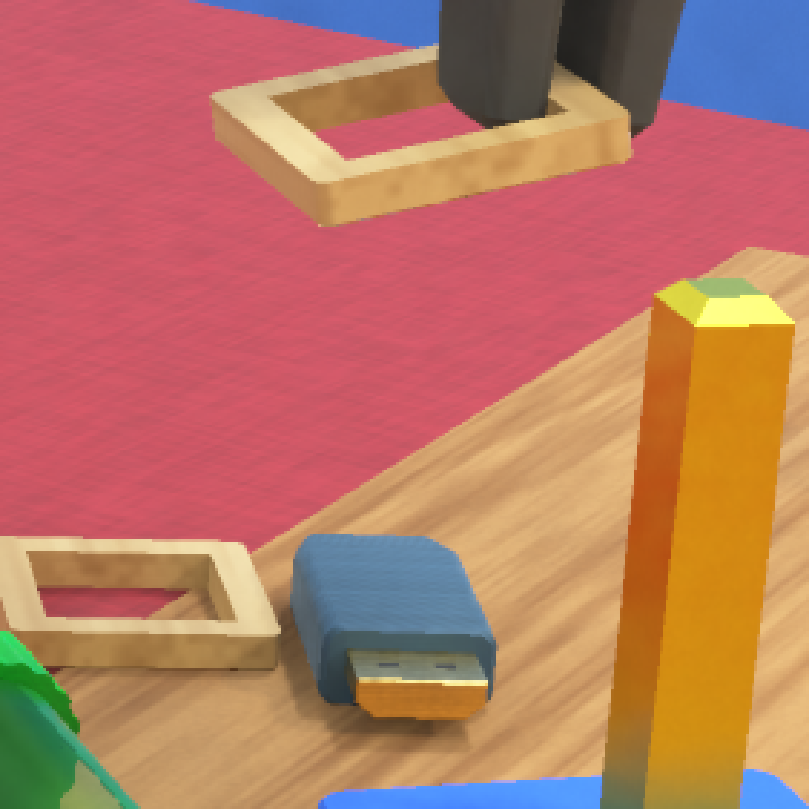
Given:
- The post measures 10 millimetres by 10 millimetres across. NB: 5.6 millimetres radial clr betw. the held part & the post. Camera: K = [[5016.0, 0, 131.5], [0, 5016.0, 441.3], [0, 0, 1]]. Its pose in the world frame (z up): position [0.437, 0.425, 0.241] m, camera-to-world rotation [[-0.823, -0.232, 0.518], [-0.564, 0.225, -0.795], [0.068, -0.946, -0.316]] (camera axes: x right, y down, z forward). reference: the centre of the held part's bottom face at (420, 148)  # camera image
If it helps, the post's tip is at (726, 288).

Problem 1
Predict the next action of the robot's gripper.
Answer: Swing the held part's top 10° to the right and 5° further from the camera, pivoting on its bottom. Shift the held part 29.0 mm to the right and 7.5 mm further from the camera. Then slide it straight on.
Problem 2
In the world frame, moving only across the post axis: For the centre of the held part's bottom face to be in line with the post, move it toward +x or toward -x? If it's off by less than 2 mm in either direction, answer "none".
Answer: -x
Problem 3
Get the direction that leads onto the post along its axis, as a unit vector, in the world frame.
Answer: [0.00, 0.00, -1.00]
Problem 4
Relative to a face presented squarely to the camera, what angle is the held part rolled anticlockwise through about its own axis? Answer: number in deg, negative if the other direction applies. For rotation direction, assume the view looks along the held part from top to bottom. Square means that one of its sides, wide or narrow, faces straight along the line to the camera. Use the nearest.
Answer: 19
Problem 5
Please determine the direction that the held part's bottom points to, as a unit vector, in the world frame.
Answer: [-0.11, -0.16, -0.98]
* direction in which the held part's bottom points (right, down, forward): [0.12, 0.92, 0.37]
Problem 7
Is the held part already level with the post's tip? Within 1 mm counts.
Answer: no
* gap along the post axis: 12.5 mm
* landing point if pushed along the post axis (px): (408, 280)
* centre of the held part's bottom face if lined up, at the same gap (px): (740, 157)
